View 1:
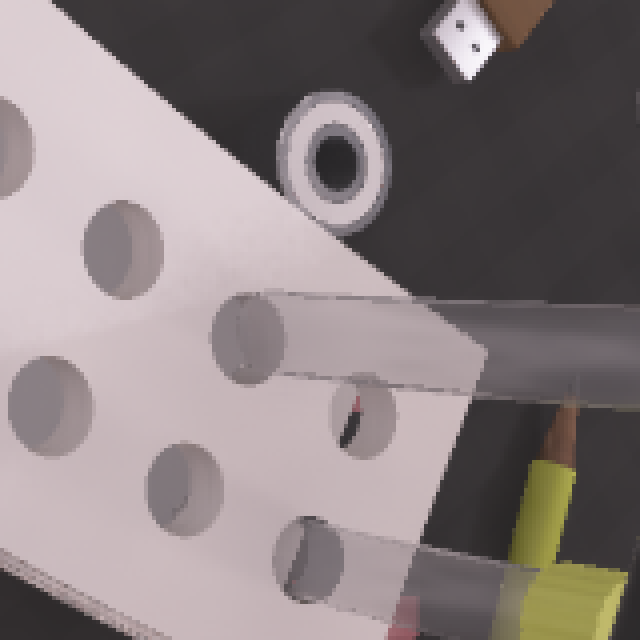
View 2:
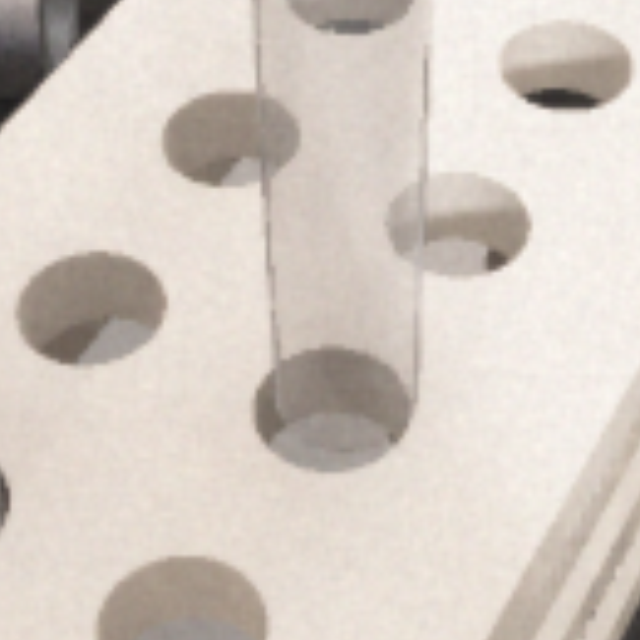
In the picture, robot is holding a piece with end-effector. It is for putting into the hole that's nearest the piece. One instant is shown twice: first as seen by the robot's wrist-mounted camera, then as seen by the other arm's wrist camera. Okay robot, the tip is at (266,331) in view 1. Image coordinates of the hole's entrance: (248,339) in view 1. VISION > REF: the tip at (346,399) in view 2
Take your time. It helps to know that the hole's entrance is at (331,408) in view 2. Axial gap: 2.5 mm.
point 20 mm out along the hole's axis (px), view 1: (343,350)
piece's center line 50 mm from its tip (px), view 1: (546,353)
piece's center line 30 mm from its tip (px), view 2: (343,85)
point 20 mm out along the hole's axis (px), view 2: (325,216)
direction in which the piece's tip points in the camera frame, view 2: [0.01, 0.63, 0.78]
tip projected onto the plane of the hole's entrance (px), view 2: (346,420)
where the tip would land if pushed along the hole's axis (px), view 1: (255,330)
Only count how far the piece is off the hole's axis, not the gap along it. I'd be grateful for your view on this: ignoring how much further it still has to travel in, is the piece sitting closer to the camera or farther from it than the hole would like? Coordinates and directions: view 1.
farther
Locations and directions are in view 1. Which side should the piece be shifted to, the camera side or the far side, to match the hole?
The camera side, 1.0 mm.
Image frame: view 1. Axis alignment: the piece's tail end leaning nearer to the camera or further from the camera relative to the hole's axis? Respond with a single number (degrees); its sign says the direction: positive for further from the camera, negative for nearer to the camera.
0
